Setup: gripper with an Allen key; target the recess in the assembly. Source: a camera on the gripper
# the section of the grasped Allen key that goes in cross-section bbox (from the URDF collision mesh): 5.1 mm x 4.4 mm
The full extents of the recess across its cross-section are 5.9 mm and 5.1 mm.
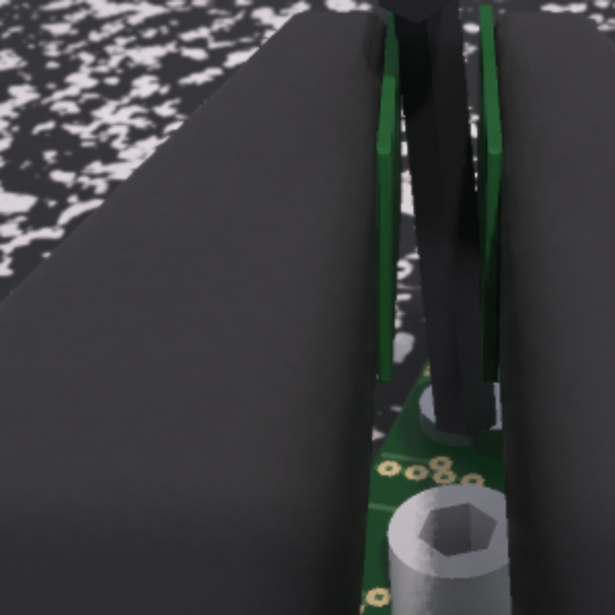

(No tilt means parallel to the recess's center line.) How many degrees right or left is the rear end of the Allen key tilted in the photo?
3.0° left.
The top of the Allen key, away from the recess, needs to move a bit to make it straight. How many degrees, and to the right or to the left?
3.0° to the right
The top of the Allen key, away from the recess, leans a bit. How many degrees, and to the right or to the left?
3.0° to the left
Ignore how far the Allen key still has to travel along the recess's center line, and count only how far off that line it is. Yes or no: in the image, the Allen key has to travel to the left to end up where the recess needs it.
Yes
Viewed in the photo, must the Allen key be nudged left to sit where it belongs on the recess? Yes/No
Yes
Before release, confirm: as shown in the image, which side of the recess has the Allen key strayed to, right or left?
Right
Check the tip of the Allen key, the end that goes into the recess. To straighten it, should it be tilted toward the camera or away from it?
Away from it
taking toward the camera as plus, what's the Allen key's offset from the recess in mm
-3.4 mm
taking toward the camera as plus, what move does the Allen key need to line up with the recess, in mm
+3.4 mm
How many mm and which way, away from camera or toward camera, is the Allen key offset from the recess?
3.4 mm away from the camera.
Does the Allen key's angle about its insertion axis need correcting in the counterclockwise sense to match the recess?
No.
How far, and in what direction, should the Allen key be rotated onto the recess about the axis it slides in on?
16.4 degrees clockwise
